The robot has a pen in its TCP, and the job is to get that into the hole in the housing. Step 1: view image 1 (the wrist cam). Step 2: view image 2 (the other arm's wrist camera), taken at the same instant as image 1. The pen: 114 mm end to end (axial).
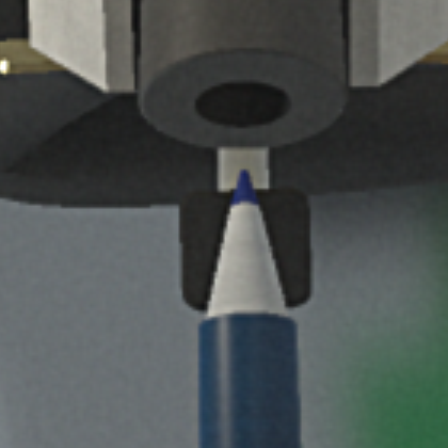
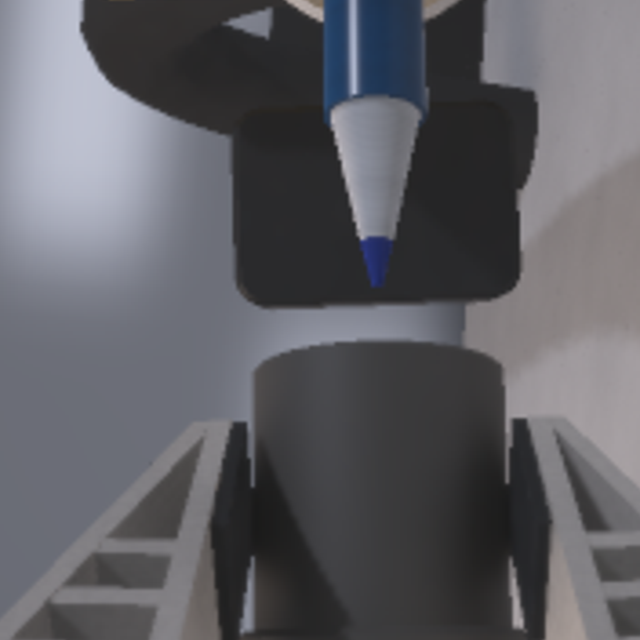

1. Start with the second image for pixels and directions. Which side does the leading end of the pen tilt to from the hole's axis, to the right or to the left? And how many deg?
0°
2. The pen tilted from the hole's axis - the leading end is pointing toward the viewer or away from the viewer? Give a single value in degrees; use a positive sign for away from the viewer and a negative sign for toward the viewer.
0
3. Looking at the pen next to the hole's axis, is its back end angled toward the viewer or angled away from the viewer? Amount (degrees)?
0°
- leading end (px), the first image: (244, 172)
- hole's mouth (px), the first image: (243, 105)
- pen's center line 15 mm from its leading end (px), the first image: (246, 295)
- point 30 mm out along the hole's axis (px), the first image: (248, 348)
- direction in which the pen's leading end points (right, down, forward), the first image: [-0.03, -0.97, 0.25]
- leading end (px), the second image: (377, 285)
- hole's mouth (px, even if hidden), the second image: (378, 371)
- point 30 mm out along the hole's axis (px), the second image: (374, 95)
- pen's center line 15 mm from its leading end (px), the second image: (375, 148)
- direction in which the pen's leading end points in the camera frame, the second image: [0.02, 0.96, -0.29]
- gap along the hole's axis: 8.8 mm
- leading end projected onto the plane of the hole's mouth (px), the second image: (378, 371)
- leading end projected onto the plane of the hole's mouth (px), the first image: (243, 105)
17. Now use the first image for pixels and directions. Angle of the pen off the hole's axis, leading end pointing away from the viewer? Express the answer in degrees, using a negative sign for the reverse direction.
0
